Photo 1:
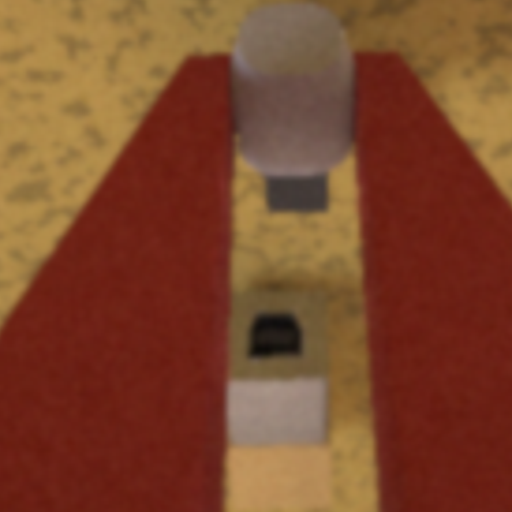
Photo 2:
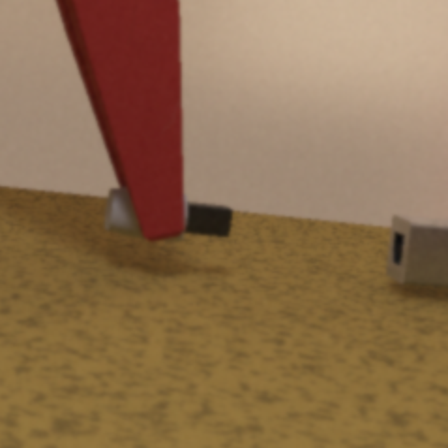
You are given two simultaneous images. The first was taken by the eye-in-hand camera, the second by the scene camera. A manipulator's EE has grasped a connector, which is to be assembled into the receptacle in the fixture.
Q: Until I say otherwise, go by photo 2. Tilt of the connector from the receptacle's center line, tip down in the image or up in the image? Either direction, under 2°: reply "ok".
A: ok

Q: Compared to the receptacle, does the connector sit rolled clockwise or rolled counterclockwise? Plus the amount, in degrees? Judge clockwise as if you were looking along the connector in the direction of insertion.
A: 0°

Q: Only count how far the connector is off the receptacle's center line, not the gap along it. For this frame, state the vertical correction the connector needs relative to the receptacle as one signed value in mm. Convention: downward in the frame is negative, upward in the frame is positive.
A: -3.0 mm

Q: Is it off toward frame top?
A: Yes

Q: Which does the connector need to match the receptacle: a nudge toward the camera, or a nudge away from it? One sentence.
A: It needs a nudge toward the camera.

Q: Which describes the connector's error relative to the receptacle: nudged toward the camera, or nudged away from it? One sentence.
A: It's nudged away from the camera.
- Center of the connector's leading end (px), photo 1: (297, 190)
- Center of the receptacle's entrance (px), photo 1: (275, 335)
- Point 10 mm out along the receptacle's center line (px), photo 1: (273, 303)
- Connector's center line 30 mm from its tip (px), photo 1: (290, 42)
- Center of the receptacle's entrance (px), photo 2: (398, 248)
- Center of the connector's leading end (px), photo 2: (228, 222)
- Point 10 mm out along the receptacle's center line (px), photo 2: (360, 245)
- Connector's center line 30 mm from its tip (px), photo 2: (111, 209)
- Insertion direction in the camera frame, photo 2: [0.98, 0.09, 0.19]
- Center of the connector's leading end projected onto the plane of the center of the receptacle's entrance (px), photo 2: (395, 236)
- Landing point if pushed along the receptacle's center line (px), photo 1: (300, 348)
